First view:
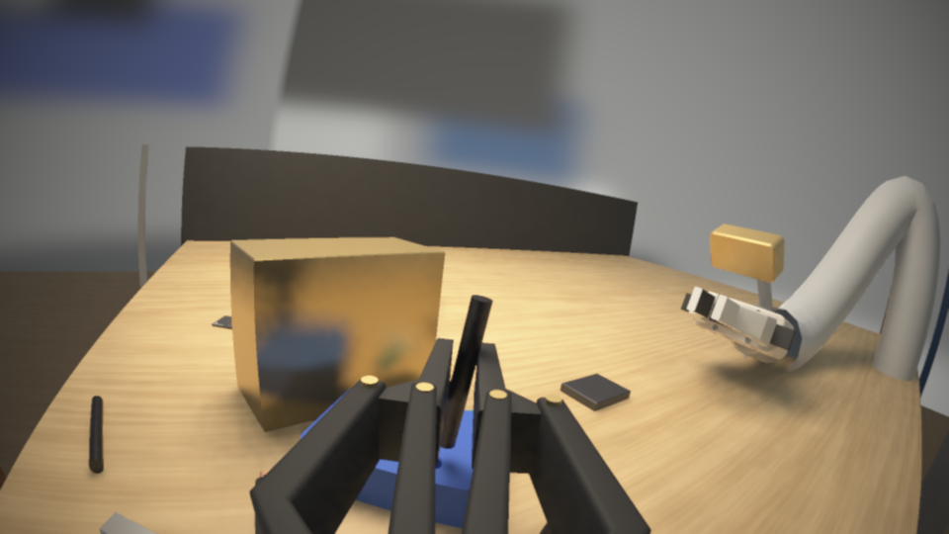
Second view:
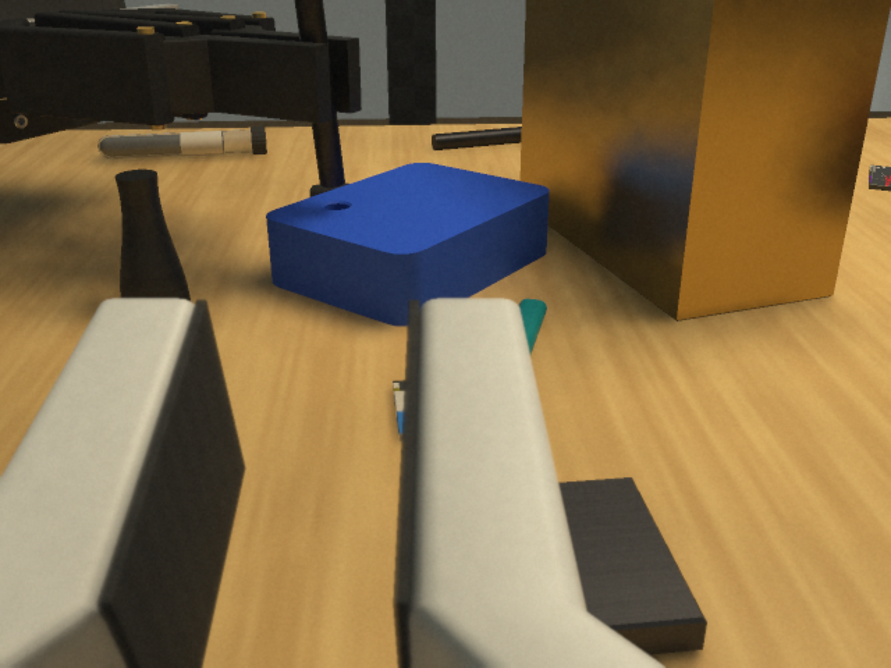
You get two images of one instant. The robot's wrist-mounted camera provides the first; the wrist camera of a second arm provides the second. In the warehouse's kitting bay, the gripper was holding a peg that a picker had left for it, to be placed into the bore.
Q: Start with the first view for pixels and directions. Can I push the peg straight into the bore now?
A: Not yet. Tilt the peg's tail end 7° left, pivoting on its tip. Shift the peg 4.7 mm left and 2.0 mm towards the camera. Then slide it straight in.
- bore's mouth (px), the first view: [432, 461]
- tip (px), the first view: [445, 443]
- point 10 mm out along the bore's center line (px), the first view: [433, 442]
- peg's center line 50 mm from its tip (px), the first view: [474, 328]
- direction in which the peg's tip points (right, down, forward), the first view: [-0.24, 0.95, 0.20]
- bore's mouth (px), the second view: [336, 205]
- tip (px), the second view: [332, 182]
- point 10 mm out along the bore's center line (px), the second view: [334, 174]
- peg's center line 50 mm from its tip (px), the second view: [310, 12]
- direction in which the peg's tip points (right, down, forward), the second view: [0.05, 0.85, 0.52]
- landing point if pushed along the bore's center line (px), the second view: [334, 210]
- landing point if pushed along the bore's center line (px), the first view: [443, 460]
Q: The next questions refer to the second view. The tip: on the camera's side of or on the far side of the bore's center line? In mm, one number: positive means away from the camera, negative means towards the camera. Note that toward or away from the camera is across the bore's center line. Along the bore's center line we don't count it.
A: -5.0
